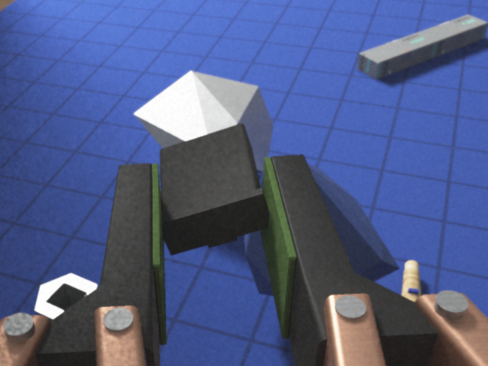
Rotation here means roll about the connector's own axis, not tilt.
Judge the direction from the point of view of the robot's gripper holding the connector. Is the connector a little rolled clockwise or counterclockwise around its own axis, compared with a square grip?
Counterclockwise
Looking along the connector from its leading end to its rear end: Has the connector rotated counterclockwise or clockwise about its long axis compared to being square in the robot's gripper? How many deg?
Clockwise, 17 deg
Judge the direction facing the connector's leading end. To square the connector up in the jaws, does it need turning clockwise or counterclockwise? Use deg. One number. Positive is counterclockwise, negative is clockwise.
17
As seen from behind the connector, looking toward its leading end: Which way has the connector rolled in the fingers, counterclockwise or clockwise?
Counterclockwise
